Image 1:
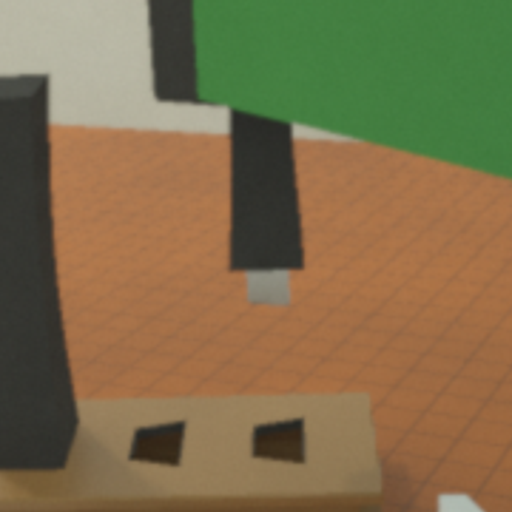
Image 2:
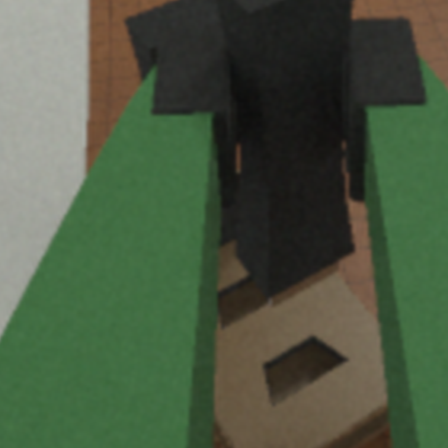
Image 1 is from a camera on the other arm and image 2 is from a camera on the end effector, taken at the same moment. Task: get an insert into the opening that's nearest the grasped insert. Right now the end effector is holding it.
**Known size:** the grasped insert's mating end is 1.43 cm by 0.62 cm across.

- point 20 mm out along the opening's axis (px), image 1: (273, 320)
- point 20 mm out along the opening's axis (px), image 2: (296, 296)
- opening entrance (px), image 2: (299, 365)
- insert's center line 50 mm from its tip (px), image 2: (287, 54)
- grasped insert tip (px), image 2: (296, 277)
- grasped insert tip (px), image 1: (269, 292)
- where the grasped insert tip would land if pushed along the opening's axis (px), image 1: (276, 439)
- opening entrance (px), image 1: (278, 440)
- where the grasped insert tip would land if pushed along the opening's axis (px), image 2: (299, 363)
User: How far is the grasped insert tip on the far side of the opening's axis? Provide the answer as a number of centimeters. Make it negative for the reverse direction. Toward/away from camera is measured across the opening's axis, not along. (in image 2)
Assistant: +0.05
